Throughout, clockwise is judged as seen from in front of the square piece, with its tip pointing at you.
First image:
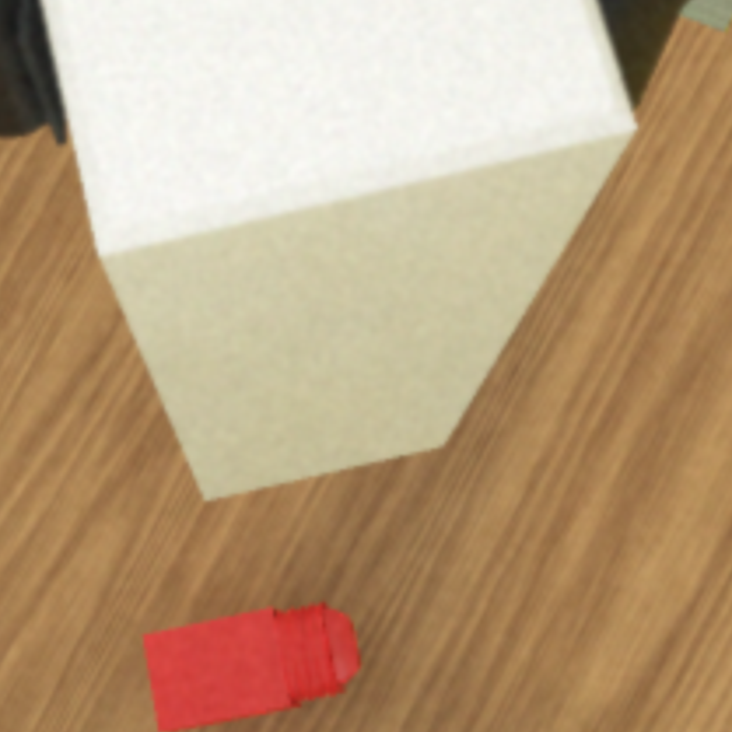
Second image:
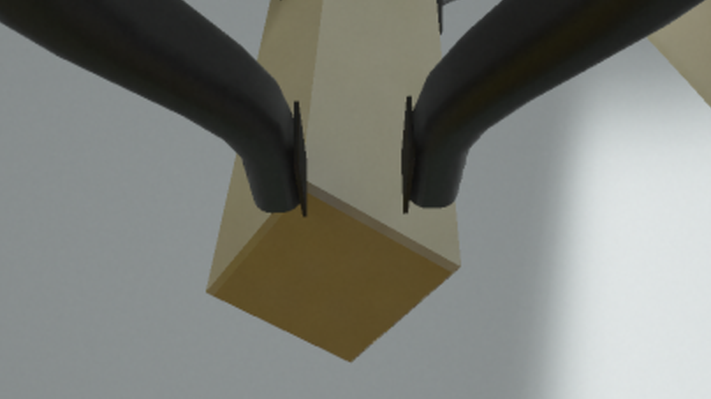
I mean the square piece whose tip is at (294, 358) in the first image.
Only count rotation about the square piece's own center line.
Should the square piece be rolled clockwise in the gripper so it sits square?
no
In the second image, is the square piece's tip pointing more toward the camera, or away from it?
toward
